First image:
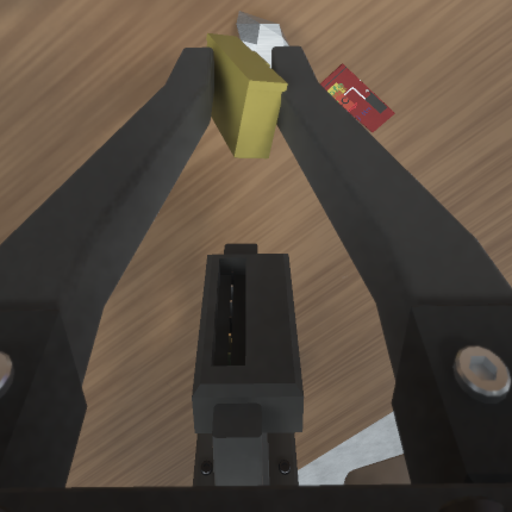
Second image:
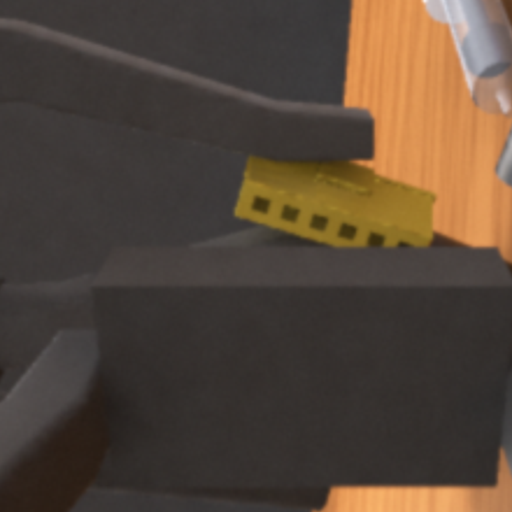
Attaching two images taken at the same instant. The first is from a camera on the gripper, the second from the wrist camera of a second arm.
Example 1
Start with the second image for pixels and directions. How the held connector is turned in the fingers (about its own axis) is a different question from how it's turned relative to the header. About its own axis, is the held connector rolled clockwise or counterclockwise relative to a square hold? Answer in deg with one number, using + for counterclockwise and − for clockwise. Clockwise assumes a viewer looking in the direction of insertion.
18
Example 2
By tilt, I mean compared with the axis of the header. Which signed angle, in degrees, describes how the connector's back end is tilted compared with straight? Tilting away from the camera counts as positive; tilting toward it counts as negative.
-11°
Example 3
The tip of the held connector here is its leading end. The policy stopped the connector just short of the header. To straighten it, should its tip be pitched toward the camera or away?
Its tip should be pitched toward the camera.
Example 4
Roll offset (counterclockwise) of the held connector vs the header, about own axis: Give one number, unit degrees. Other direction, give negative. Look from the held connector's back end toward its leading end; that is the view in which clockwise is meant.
17
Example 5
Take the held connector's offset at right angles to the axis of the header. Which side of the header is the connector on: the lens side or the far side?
the lens side
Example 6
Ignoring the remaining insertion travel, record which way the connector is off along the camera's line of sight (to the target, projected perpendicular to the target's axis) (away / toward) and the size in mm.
Toward, 1.2 mm
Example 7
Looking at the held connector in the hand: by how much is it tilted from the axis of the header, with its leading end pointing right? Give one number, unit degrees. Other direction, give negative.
-5
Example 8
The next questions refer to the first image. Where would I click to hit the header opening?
(230, 305)
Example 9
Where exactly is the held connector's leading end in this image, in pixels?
(229, 123)
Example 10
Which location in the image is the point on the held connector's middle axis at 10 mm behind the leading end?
(235, 88)
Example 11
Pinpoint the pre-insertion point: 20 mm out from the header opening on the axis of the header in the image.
(228, 253)
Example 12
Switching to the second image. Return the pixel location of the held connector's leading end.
(333, 227)
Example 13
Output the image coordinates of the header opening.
(318, 371)
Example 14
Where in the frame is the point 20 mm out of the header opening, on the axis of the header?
(319, 315)
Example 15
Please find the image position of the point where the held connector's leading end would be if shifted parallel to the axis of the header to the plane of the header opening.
(337, 364)
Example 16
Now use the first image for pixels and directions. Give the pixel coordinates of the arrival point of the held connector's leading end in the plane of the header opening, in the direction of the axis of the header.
(234, 298)
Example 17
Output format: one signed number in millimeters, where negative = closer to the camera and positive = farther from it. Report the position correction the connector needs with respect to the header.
-2.6
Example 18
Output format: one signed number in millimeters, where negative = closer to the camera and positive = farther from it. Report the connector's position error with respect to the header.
2.6
